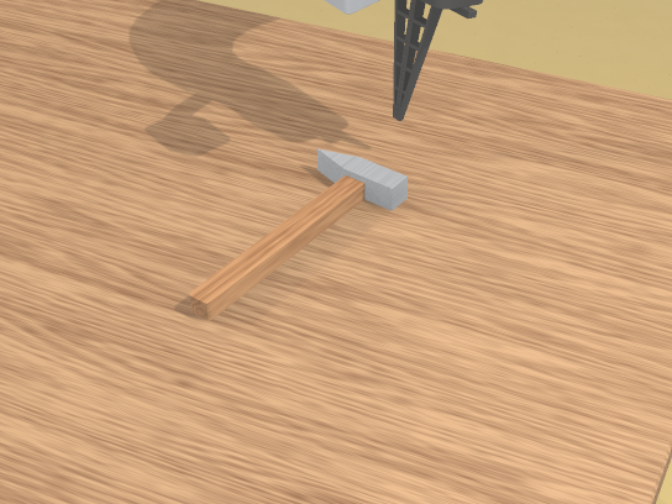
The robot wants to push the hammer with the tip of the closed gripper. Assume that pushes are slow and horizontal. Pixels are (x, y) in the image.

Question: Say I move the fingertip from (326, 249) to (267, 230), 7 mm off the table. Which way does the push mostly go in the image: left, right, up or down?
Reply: left

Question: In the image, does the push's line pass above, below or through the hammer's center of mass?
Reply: Below it

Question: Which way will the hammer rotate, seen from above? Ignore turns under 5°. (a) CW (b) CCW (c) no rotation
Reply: a
